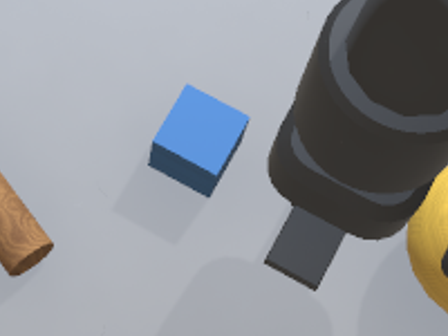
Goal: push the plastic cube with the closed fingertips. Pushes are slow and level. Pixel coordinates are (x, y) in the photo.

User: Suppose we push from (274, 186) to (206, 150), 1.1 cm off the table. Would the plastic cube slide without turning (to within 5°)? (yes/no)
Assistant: yes
